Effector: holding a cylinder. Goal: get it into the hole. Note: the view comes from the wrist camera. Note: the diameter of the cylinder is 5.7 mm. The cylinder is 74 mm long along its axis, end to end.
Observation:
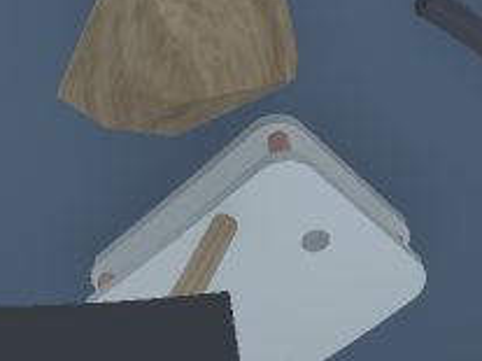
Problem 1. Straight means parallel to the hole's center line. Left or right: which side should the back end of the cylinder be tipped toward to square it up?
Right

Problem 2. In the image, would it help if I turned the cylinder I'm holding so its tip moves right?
No

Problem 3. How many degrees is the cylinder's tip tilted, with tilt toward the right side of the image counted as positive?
20°

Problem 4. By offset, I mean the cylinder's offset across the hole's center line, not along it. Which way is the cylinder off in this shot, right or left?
It's off to the left.

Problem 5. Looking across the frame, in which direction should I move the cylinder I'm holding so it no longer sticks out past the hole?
To the right.

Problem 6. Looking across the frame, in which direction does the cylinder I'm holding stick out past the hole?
To the left.

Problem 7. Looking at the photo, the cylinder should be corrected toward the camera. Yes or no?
No

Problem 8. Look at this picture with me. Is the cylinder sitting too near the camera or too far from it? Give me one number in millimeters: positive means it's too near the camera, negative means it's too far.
+11 mm

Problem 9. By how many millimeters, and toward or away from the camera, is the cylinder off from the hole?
11 mm toward the camera.
